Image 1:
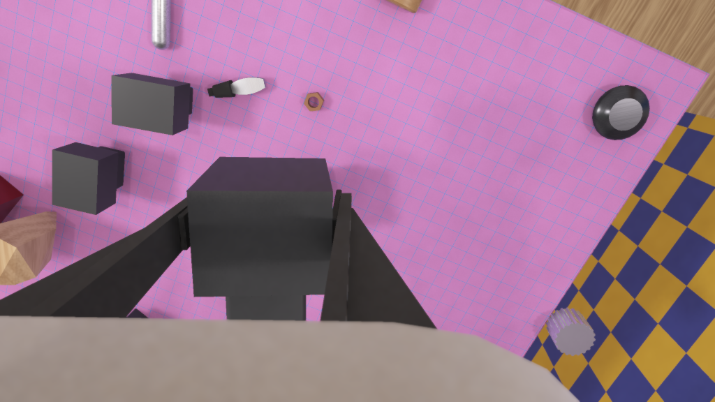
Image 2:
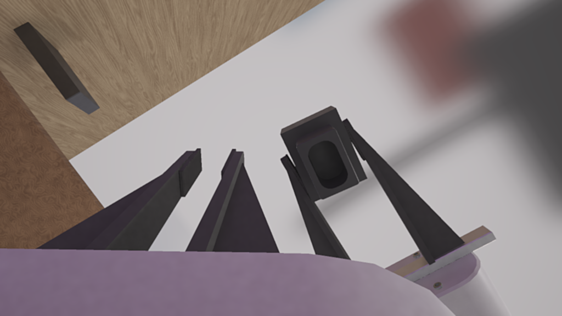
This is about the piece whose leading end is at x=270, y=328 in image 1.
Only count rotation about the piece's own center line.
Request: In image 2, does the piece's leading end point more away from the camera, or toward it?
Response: Toward
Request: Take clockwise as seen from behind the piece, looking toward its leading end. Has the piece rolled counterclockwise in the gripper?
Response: Yes
